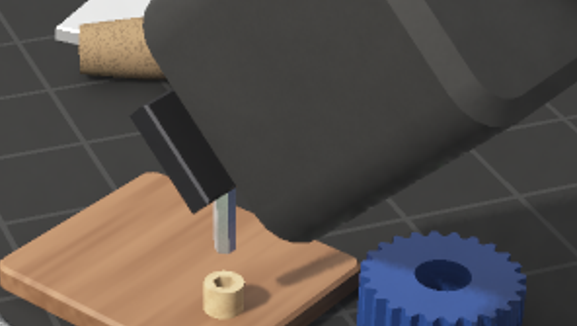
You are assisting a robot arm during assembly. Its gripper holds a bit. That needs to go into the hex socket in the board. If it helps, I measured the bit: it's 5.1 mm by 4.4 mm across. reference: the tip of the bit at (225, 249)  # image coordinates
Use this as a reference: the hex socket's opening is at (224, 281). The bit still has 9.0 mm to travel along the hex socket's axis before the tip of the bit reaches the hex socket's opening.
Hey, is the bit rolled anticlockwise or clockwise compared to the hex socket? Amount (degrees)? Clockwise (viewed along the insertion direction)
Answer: Unclear from this view: somewhere between 10° clockwise and 26° anticlockwise. I'd look again from closer, or from another side.
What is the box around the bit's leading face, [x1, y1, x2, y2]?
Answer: [214, 243, 235, 255]
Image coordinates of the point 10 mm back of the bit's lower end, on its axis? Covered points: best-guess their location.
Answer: (224, 212)
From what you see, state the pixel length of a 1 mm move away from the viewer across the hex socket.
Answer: 2.5
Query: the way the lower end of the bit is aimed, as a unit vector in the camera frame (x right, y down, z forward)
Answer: [0.04, 0.83, 0.56]
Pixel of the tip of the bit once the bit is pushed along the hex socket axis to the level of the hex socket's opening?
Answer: (224, 282)
